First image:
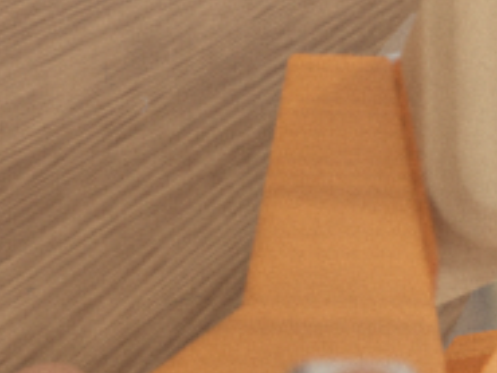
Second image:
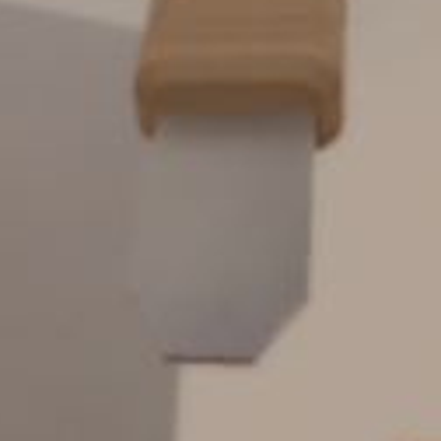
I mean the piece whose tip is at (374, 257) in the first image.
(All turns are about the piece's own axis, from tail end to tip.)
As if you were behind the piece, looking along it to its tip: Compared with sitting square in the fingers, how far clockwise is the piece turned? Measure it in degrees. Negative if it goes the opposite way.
1
